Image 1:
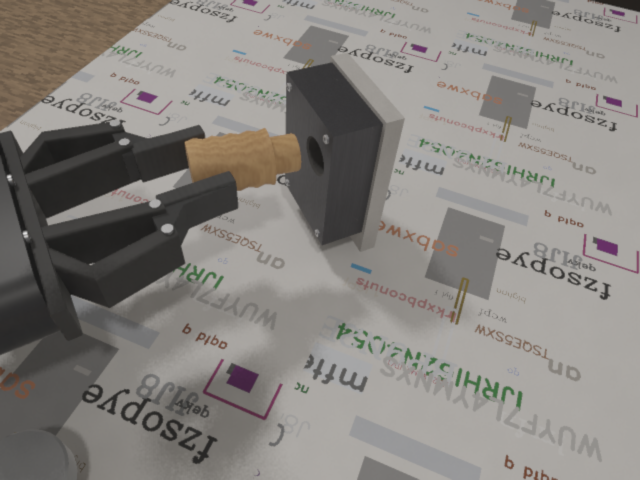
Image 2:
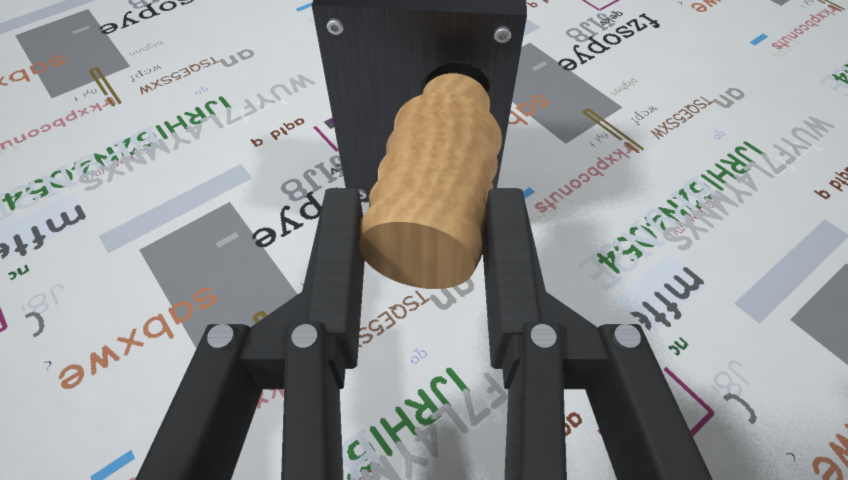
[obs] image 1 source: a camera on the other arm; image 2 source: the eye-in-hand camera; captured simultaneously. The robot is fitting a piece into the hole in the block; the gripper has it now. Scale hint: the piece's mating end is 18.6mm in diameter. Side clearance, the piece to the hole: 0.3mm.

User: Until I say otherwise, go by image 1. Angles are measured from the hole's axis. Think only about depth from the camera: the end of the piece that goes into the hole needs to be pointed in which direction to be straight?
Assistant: Away from the camera

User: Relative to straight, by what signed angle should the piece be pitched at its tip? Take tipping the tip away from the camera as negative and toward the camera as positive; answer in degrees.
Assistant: -4.8°

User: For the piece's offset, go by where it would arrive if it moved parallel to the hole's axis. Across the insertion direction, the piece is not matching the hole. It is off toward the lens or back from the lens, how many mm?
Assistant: Toward the lens, 4.4 mm.

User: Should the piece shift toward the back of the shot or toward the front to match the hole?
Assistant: Toward the back

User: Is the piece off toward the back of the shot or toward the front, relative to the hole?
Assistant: Toward the front

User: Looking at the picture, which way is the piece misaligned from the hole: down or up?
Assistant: Up

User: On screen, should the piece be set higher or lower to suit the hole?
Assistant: lower

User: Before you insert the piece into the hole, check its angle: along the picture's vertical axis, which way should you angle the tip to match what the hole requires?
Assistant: Up

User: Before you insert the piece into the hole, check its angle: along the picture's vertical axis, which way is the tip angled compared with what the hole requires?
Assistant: Down
